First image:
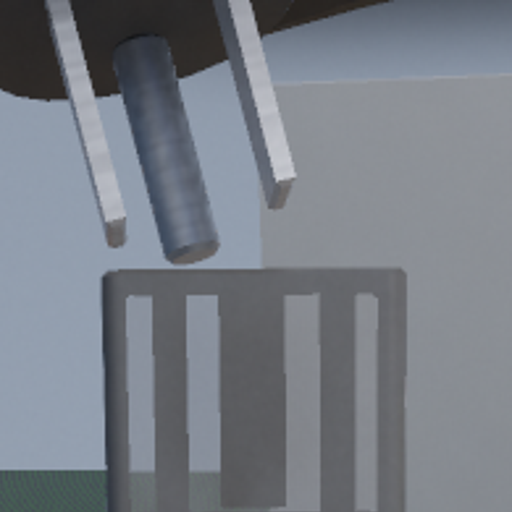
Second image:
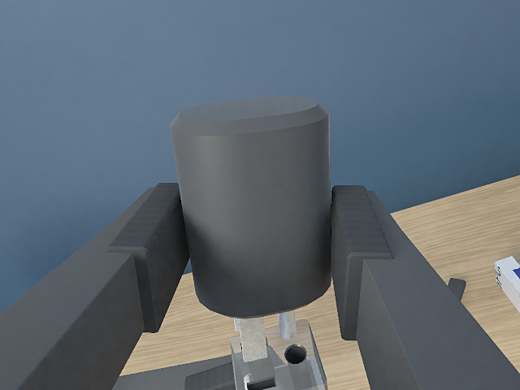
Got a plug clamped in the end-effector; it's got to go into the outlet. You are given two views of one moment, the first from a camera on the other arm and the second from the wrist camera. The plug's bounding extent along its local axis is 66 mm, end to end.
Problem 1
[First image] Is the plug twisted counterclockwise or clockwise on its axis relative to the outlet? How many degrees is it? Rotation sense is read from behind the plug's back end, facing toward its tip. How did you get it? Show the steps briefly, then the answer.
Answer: Across its tip, its midline runs from (109, 257) to (284, 216)
Matched to the outlet, that would run from (110, 260) to (285, 213)
So it's rolled about 5° counterclockwise
So: counterclockwise, 5°
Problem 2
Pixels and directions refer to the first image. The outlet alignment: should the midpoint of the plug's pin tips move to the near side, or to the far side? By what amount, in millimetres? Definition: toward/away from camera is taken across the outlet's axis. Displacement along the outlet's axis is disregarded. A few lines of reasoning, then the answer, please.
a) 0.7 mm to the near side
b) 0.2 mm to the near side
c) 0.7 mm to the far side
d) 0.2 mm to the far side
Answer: The first image: tip at (197, 236), outlet at (252, 283)
The second image: tip at (268, 339), outlet at (275, 359)
Let g be the gap along the axis, d the offset away from the first image's camera, and s the offset to the right in the first image
s ≈ -4.3 mm
In the first image it looks 3.6 mm out along the axis: 1.0 g - 0.09 d = 3.6
In the second image it looks -0.5 mm across the axis (right is positive): 1.0 d - 0.05 s = -0.5
Solving: g = 3.5 mm, d = -0.7 mm
So: c
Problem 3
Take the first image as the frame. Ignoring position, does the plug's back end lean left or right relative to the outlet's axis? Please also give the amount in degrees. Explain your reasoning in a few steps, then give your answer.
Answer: Tip at (197, 236)
10 mm back along its center line: (164, 112)
If it were straight, that would be at (195, 103)
The difference has a component of 31.4 px left
At about 12.9 px/mm, that's 31.4 / 12.9 = 2.4 mm
Its back end leans asin(2.4 / 10) = 14° that way, so its tip points right
So: left, 14°
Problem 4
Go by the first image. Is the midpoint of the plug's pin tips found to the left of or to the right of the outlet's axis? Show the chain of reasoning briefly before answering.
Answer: Tip at (197, 236), outlet at (252, 283)
Gap along the axis ≈ 3.5 mm
Pushed straight in, it lands at (198, 282)
Its miss has a component of 54.0 px left
Scale that way ≈ 12.68 px/mm
Offset = 54.0 / 12.68 = 4.3 mm
So: left
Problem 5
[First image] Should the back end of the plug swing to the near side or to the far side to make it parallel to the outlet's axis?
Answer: near side
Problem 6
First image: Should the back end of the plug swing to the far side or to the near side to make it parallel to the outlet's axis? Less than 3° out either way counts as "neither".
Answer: near side
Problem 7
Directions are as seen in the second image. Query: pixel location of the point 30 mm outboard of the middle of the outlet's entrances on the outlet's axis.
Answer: (255, 288)
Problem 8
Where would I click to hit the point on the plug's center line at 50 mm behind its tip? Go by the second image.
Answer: (253, 172)
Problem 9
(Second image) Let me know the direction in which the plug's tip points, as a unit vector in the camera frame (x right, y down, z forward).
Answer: [0.08, 0.93, 0.36]
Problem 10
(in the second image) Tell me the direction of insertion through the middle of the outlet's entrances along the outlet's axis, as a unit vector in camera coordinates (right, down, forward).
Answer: [0.18, 0.79, 0.59]
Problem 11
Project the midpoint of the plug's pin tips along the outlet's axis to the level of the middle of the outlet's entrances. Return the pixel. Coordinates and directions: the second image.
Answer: (270, 346)
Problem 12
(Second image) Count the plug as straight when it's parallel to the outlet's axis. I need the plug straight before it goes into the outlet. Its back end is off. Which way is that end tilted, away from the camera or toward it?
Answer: Away from the camera.
